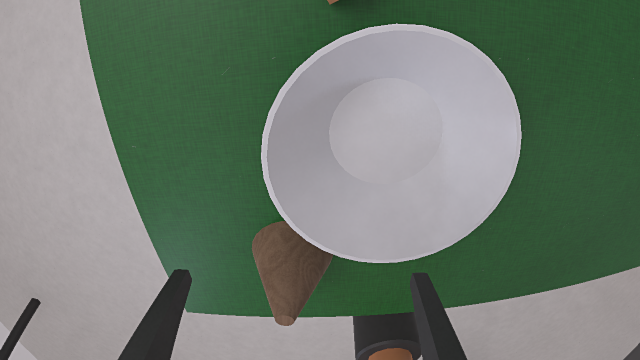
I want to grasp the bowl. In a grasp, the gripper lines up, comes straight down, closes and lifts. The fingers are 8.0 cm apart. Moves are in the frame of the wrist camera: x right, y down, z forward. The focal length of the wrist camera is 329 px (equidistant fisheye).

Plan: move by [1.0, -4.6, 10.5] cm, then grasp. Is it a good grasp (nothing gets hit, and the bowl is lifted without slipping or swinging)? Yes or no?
No

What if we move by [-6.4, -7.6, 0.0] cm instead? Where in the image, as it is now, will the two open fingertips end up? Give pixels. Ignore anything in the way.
[67, 87] and [231, 64]

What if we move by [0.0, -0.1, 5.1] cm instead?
[227, 245] and [384, 246]

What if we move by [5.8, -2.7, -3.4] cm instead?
[362, 214] and [605, 205]

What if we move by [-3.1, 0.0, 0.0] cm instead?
[122, 267] and [324, 280]
